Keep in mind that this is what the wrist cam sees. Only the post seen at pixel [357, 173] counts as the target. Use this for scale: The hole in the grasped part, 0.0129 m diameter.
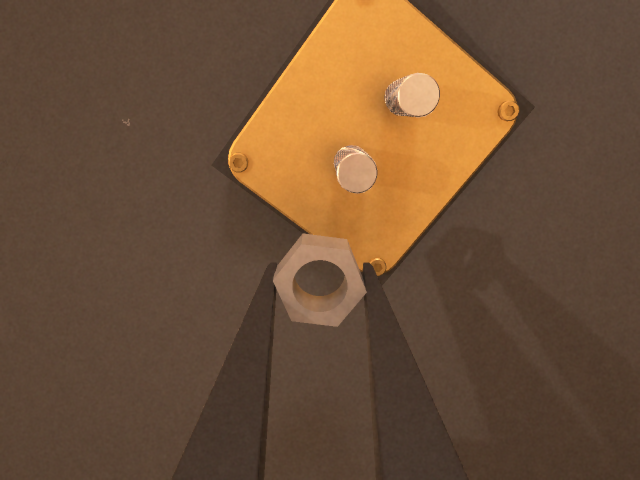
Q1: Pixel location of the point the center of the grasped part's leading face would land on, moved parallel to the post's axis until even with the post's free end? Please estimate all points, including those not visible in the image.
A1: (319,248)

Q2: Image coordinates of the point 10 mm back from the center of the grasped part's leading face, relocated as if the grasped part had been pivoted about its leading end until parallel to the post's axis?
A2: (319,286)

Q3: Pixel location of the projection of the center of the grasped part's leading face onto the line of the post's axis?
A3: (363,184)

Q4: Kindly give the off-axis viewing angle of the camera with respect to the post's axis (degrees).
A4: 8.6°

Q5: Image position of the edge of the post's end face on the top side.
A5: (357,152)

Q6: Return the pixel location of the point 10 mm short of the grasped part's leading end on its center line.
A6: (319,286)

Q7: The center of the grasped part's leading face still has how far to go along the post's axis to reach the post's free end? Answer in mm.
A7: Can't tell exactly when looking along the axis: about 13 to 28 mm. A look from the side would help.

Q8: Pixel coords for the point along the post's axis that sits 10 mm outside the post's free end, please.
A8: (360,178)

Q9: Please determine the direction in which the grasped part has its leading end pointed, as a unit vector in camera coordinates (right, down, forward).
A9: [0.00, -0.26, 0.97]

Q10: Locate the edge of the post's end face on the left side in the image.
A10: (337,173)

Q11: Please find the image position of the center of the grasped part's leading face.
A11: (319,272)

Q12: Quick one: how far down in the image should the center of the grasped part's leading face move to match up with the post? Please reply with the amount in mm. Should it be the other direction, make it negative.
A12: -22.3

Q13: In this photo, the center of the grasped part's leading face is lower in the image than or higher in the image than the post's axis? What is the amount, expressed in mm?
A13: Lower, 22.3 mm
